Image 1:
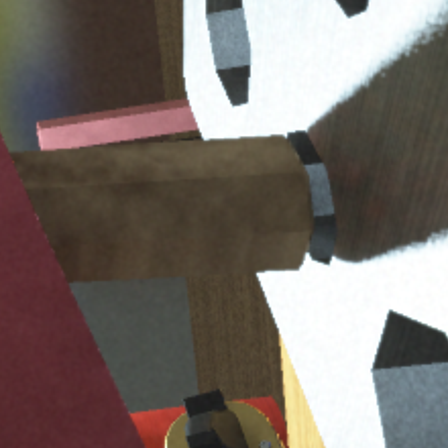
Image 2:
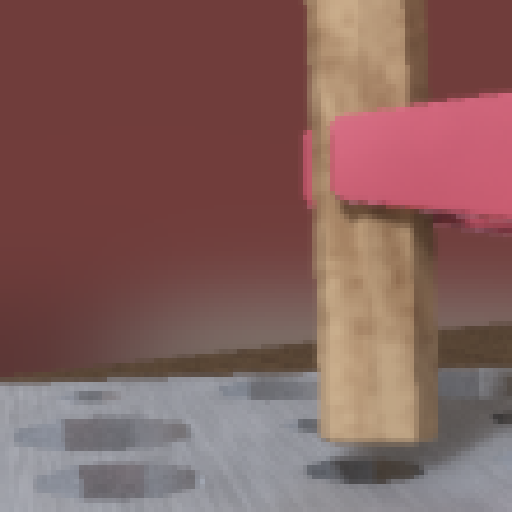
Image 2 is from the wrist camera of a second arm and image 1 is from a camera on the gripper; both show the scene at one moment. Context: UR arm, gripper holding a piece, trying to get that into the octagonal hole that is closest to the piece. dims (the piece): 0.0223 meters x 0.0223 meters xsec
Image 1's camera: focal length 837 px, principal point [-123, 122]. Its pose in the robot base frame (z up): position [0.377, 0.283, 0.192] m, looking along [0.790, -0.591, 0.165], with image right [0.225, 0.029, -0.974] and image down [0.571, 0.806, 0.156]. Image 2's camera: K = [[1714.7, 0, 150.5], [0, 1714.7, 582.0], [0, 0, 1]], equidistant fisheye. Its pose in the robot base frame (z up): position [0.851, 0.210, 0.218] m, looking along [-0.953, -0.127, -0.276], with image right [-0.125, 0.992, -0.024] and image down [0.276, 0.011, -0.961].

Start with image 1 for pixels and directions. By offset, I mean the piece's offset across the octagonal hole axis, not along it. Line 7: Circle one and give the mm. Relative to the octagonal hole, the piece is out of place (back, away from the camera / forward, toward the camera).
Forward, toward the camera, 5.5 mm

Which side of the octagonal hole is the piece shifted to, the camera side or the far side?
The camera side, 5.5 mm.

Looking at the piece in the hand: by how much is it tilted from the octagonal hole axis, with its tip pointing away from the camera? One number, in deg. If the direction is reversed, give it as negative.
5.3

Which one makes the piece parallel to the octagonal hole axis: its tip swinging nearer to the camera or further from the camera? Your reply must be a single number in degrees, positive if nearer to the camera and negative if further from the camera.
5.3

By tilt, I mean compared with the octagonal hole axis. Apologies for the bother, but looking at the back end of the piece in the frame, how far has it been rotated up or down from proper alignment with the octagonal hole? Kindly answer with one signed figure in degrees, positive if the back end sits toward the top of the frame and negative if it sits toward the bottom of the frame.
+4.3°

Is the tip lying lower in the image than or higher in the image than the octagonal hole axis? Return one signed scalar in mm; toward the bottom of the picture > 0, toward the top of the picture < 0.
0.3
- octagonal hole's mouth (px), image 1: [308, 196]
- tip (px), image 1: [286, 201]
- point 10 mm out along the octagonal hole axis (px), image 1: [248, 204]
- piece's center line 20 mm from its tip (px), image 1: [166, 208]
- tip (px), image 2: [378, 440]
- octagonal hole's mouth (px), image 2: [364, 470]
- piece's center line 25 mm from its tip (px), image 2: [376, 316]
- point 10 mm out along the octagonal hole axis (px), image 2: [364, 421]
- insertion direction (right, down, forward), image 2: [0.02, 0.96, 0.28]
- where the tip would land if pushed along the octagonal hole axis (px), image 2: [378, 465]
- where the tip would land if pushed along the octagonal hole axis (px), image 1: [318, 197]

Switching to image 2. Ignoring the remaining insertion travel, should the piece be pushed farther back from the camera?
No.

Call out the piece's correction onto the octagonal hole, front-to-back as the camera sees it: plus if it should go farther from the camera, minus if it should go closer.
-4.7 mm
